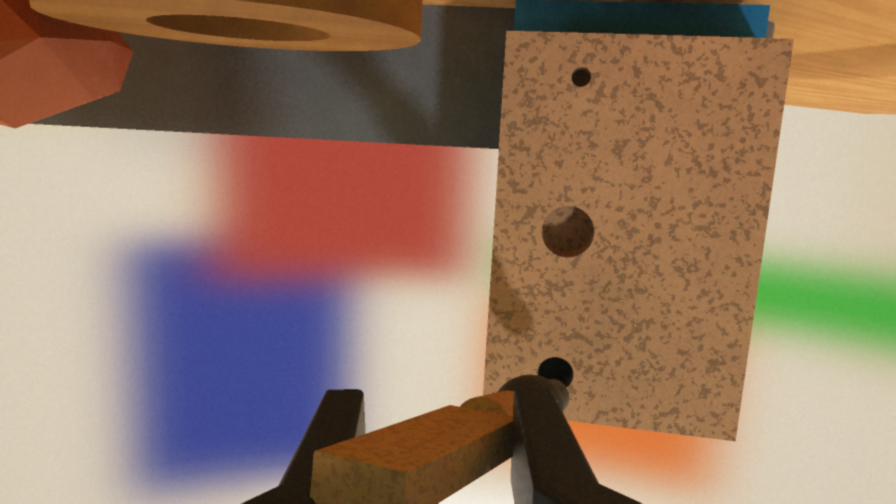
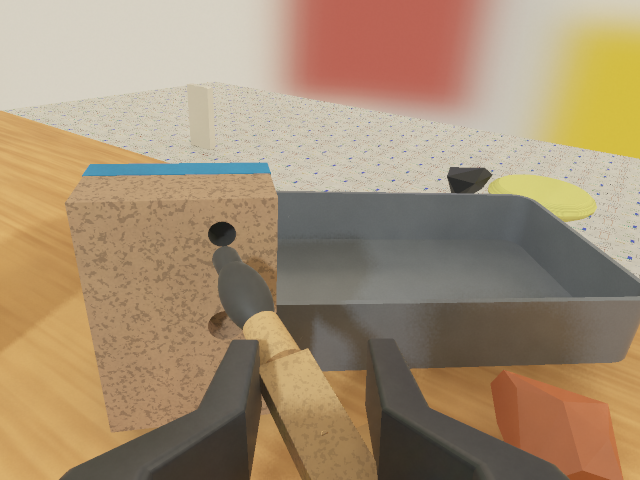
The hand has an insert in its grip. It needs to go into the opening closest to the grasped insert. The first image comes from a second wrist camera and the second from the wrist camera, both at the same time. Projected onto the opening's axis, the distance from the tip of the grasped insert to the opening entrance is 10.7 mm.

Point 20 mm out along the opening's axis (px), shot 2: [224, 275]
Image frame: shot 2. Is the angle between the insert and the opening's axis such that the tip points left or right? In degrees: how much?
Left, 17 deg
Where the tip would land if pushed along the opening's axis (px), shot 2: [222, 234]
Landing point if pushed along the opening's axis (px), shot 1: [555, 374]
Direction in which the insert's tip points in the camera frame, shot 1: [0.44, 0.06, 0.90]
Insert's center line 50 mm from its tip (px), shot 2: [324, 444]
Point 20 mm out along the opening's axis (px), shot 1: [553, 417]
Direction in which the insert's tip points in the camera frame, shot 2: [-0.46, -0.59, 0.66]
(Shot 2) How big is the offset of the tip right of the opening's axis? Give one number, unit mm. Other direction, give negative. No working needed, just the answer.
0.0
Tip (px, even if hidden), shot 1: [554, 395]
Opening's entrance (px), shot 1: [555, 373]
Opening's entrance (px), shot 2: [222, 234]
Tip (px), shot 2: [223, 254]
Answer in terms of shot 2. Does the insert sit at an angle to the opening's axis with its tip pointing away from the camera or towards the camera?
Towards
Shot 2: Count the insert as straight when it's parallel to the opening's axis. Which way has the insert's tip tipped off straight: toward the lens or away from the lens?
Toward the lens, by 13°.
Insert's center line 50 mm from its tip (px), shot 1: [423, 456]
